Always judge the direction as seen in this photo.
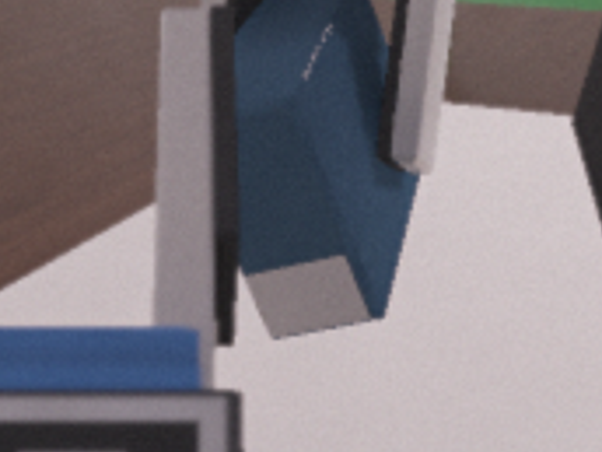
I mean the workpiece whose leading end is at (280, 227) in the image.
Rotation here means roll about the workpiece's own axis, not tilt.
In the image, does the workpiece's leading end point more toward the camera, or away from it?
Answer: toward

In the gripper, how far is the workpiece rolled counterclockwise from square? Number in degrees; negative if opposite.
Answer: 19
